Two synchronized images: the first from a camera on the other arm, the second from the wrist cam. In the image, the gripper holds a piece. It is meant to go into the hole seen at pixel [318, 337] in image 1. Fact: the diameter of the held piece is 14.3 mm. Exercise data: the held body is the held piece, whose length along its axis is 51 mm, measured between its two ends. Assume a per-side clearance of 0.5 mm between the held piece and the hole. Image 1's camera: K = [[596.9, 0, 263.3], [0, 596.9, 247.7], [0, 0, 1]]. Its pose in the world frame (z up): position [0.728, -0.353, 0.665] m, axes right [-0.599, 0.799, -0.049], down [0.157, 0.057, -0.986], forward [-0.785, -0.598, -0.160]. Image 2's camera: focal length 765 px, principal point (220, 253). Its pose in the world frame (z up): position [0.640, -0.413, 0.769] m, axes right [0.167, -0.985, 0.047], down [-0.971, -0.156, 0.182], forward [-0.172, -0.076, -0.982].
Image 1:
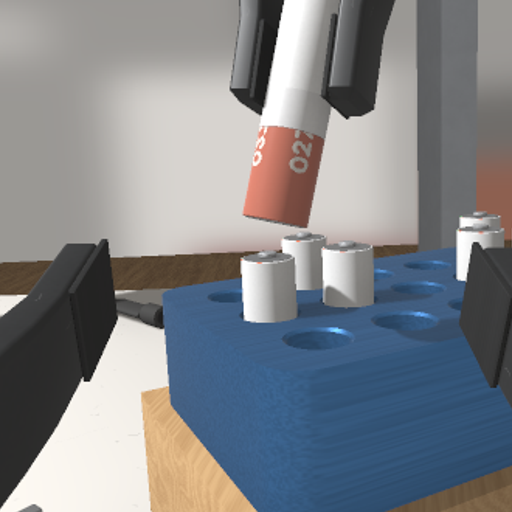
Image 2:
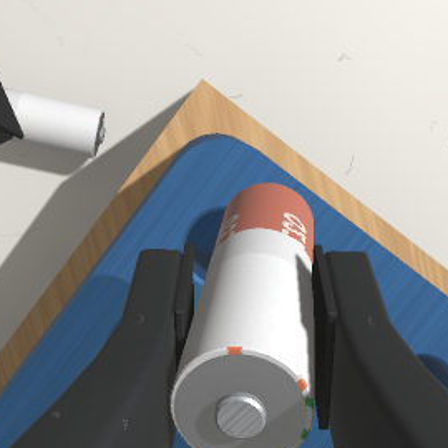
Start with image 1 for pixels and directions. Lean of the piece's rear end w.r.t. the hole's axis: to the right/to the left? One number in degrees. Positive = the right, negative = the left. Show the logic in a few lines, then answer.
Tip at (274, 222)
30 mm back along its center line: (302, 84)
If it were straight, that would be at (268, 78)
The difference has a component of 33.6 px to the right
At about 4.76 px/mm, that's 33.6 / 4.76 = 7.1 mm
Its rear end leans asin(7.1 / 30) = 14° that way, so its tip points to the left
So: 14
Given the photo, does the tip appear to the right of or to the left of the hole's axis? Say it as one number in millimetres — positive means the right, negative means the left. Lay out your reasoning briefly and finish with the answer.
Tip at (274, 222), hole at (318, 337)
Gap along the axis ≈ 27.9 mm
Pushed straight in, it lands at (280, 346)
Its miss has a component of 38.1 px to the left
Scale that way ≈ 4.41 px/mm
Offset = 38.1 / 4.41 = 8.6 mm
So: -8.6
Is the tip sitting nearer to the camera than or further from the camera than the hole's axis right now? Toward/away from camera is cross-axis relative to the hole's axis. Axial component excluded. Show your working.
Tip at (274, 222), hole at (318, 337)
Gap along the axis ≈ 27.9 mm
Pushed straight in, it lands at (280, 346)
Its miss has a component of 7.9 px nearer to the camera
Scale that way ≈ 1.4 px/mm
Offset = 7.9 / 1.4 = 5.6 mm
So: nearer
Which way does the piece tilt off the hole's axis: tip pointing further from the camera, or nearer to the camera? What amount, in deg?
nearer, 8°
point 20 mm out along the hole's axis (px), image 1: (315, 252)
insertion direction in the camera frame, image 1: [0.05, 0.99, 0.16]
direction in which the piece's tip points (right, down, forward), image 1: [-0.19, 0.98, 0.03]
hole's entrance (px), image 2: (224, 249)
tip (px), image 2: (268, 225)
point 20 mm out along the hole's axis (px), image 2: (230, 269)
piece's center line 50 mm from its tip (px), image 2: (240, 411)
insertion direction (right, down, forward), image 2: [-0.05, -0.18, 0.98]
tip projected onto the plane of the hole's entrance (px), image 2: (252, 204)
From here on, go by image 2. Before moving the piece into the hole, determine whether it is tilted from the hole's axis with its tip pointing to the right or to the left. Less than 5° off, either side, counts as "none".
right
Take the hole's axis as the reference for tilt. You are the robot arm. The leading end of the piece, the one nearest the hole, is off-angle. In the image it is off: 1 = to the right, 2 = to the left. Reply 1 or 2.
1
